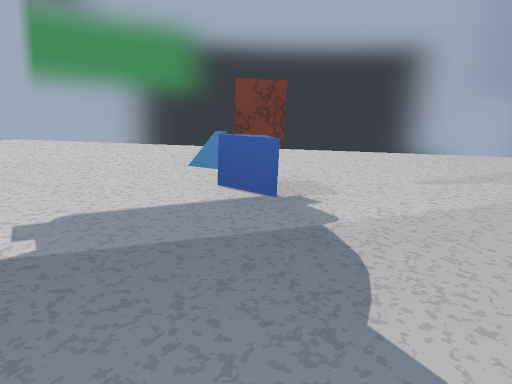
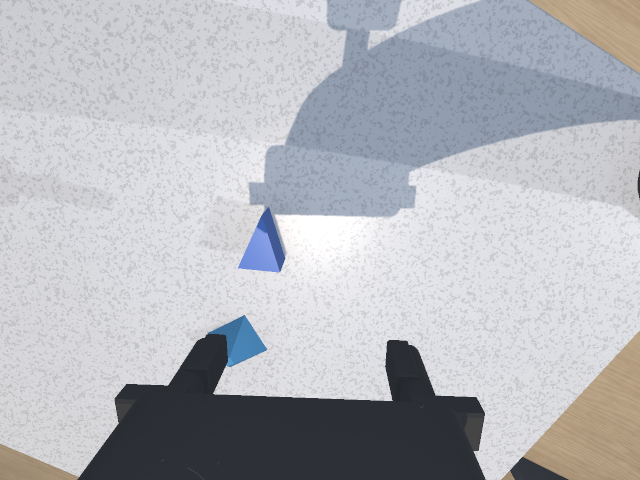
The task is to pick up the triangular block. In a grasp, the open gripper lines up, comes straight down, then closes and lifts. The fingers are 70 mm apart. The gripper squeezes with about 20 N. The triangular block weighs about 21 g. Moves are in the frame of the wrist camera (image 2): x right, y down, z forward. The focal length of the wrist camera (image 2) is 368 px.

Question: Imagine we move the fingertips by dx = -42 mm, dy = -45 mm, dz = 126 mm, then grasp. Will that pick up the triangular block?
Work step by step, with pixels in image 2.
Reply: Open fingertips: (214, 244) and (303, 246)
Their height above the table: 23 mm
Way in: clear.
The fingers overlap it by 9 mm from their tips.
Width at the pads: 24 mm
Once gripped, the pads press on it about 20° from head-on.
Weight: about 21 g
Center of mass: (263, 246), 2 mm horizontally from the middle of where it's gripped
The pads can hold that.
Answer: Yes

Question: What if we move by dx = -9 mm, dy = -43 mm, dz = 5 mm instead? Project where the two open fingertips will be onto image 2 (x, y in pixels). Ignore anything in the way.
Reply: (211, 251) and (364, 255)

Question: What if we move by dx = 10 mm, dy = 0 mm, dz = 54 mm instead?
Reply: (267, 321) and (386, 325)

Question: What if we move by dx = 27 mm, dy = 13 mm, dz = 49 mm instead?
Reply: (295, 345) and (418, 350)

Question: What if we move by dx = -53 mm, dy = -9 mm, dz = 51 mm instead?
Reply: (158, 308) and (278, 311)
